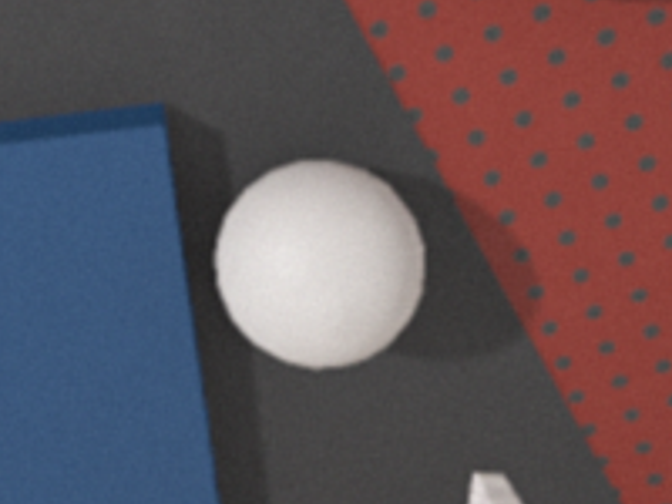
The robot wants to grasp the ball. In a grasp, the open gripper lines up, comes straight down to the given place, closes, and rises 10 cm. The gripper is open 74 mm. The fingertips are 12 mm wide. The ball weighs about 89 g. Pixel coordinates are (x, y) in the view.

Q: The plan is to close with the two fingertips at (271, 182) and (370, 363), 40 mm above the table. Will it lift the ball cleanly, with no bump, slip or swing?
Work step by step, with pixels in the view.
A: Way in: clear.
The fingers overlap it by 26 mm from their tips.
Width at the pads: 63 mm
Once gripped, the pads press on it about 10° from head-on.
Weight: about 89 g
Center of mass: (318, 262), 1 mm horizontally from the middle of where it's gripped
The pads can hold that.
Answer: Yes.
